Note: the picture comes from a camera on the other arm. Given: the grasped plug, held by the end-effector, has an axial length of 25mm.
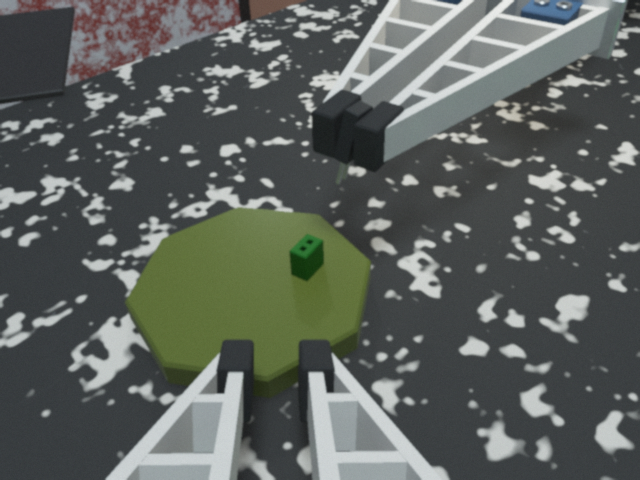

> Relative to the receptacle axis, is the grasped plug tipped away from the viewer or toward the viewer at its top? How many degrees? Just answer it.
1° toward

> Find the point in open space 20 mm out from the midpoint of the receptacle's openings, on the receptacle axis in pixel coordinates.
(302, 190)

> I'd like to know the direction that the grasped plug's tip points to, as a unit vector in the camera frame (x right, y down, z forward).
[-0.18, 0.74, 0.64]

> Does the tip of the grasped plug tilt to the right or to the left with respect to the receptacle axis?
left

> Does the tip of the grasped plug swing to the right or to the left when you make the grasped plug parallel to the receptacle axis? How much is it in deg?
12° right

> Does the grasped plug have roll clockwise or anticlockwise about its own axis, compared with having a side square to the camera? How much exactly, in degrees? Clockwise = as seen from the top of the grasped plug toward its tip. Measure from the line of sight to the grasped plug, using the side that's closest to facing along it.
24° clockwise

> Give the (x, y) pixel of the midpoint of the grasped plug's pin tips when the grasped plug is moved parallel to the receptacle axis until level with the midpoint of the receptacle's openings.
(341, 211)

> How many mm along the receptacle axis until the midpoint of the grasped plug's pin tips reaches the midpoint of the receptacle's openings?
11.7 mm

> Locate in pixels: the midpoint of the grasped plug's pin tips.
(341, 180)

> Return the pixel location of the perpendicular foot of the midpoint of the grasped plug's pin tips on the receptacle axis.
(304, 213)

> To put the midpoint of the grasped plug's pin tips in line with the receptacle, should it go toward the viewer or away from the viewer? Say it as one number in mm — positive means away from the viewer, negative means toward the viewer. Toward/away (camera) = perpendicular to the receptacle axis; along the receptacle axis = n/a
-15.3

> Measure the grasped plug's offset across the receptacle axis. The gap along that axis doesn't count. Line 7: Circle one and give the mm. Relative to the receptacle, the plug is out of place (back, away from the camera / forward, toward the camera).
Back, away from the camera, 15.3 mm

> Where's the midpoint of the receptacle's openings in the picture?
(306, 244)

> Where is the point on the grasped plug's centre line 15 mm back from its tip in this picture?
(351, 138)

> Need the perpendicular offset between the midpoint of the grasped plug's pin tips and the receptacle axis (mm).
18.8
